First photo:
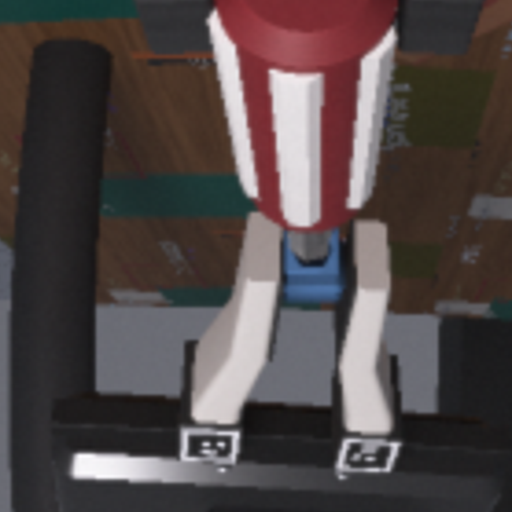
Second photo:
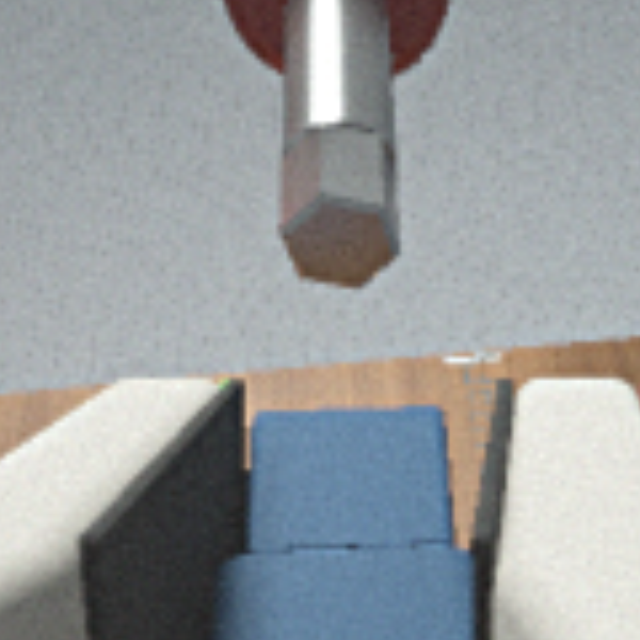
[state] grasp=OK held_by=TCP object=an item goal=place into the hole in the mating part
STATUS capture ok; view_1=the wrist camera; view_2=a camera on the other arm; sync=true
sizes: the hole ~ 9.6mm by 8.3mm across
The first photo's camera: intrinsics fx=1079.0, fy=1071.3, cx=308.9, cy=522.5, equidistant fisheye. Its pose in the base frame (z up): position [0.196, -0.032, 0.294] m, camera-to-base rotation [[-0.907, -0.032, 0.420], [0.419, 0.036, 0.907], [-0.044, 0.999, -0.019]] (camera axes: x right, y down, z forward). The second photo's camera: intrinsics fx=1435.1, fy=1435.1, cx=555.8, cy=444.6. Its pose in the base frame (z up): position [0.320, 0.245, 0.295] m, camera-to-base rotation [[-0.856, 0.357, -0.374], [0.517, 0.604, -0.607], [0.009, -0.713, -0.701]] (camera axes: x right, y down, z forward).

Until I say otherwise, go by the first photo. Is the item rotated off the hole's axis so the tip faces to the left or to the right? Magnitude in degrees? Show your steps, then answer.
Tip at [310, 242]
50 mm back along its center line: [309, 155]
If it were straight, that would be at [310, 157]
The difference has a component of 1.5 px to the left
At about 6.16 px/mm, that's 1.5 / 6.16 = 0.2 mm
Its rear end leans asin(0.2 / 50) = 0° that way
=> 0 deg

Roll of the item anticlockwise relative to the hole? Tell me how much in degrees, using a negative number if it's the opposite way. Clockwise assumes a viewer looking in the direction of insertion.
15

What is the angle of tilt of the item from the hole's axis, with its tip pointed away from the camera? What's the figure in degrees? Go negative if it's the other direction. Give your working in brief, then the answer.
If it were straight, the item would be seen about 16° from end-on
It's seen about 17° from end-on
Its rear end leans 17 - 16 = 1° further from the camera, so its tip points nearer to the camera
=> -1

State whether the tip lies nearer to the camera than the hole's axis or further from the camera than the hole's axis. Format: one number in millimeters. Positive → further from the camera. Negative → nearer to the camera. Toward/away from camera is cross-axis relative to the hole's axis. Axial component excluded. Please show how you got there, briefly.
The first photo: tip at [310, 242], hole at [312, 250]
The second photo: tip at [340, 247], hole at [352, 465]
Let g be the gap along the axis, d the offset away from the first photo's camera, and s the offset to the right in the first photo
s ≈ -0.5 mm
In the first photo it looks 1.6 mm out along the axis: 0.28 g + 0.96 d = 1.6
In the second photo it looks 15.9 mm out along the axis: 0.7 g - 0.71 d + 0.03 s = 15.9
Solving: g = 18.8 mm, d = -3.8 mm
=> -3.8
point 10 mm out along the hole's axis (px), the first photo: [312, 237]
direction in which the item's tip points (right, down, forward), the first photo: [0.01, 0.03, 1.00]
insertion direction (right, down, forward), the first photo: [0.00, 0.03, 1.00]
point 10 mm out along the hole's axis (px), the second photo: [351, 365]
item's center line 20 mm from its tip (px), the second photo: [338, 105]
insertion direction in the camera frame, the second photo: [0.11, 0.69, -0.71]
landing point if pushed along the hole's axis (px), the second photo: [341, 423]
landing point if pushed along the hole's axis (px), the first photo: [310, 265]
